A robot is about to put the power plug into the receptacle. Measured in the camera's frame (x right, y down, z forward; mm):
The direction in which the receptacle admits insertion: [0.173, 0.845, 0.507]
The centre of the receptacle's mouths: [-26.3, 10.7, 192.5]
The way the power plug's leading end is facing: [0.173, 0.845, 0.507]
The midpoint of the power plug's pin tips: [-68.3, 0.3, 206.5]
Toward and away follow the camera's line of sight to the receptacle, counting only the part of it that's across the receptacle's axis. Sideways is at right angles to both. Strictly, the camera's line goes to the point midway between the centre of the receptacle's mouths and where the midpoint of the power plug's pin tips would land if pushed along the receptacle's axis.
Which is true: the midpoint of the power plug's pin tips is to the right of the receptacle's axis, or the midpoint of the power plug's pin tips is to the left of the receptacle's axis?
left

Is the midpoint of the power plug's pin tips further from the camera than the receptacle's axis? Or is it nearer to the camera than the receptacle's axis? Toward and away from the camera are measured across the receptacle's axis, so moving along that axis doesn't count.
further

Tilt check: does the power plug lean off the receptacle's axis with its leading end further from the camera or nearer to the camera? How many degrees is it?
0 deg
